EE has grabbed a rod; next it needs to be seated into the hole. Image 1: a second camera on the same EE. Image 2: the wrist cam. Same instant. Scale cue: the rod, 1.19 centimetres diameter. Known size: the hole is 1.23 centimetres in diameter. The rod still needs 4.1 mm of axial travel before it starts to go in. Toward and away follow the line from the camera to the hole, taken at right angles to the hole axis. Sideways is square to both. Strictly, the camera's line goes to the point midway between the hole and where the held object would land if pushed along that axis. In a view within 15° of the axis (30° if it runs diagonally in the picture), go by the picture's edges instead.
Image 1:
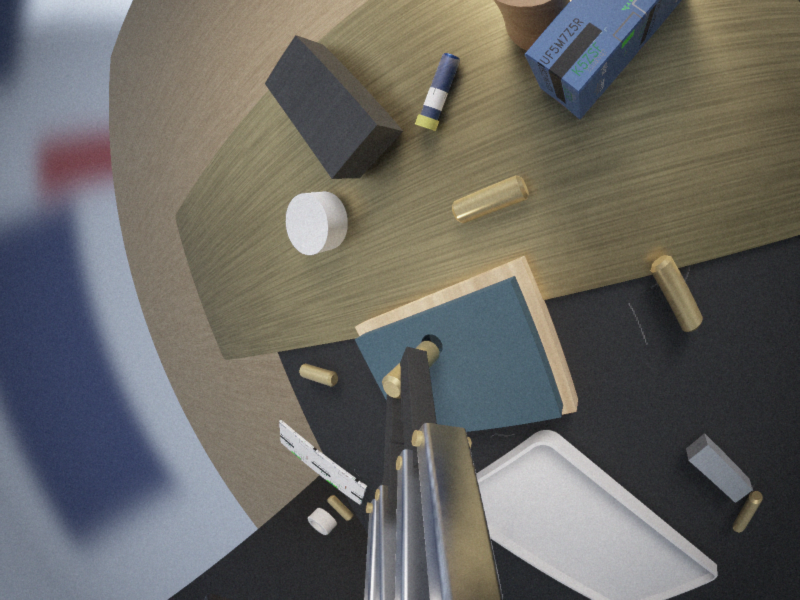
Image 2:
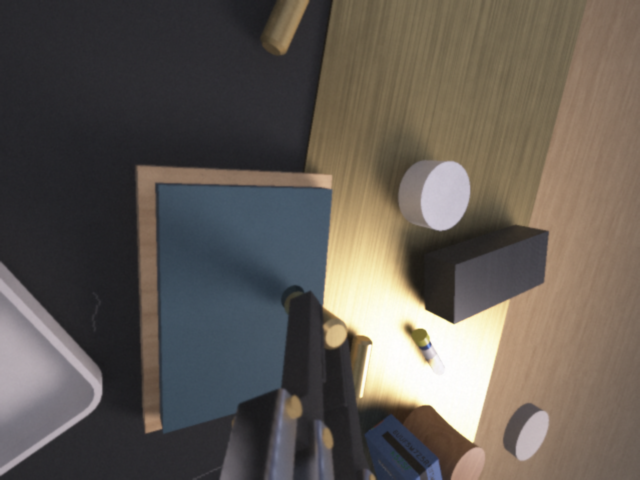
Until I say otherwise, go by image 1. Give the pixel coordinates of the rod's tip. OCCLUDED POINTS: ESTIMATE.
(430, 349)
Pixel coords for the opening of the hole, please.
(431, 345)
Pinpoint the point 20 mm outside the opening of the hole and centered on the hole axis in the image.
(413, 362)
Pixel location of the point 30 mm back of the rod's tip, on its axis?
(399, 381)
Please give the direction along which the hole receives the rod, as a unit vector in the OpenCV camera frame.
[0.52, -0.31, 0.80]
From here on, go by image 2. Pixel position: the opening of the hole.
(293, 297)
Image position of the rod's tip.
(295, 303)
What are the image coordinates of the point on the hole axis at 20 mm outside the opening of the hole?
(314, 314)
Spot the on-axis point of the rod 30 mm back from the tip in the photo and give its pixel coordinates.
(327, 329)
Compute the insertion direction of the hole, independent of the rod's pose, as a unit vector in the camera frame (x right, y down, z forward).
[-0.49, -0.21, 0.85]
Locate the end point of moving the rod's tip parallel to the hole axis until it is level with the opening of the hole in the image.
(291, 300)
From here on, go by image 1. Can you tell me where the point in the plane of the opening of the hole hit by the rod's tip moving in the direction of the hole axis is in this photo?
(434, 346)
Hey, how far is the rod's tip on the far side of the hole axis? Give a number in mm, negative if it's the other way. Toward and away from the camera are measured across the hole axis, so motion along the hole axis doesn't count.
-0.5
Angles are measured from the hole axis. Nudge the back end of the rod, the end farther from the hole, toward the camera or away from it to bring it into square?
Toward the camera
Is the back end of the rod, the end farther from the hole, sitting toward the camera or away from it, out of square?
Away from it
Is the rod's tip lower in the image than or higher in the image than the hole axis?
lower
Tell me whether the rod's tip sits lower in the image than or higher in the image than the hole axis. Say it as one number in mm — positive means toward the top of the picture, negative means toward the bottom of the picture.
-1.3
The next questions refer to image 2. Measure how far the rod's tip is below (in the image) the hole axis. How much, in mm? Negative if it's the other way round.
1.4
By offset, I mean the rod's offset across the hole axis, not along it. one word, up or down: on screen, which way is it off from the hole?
down
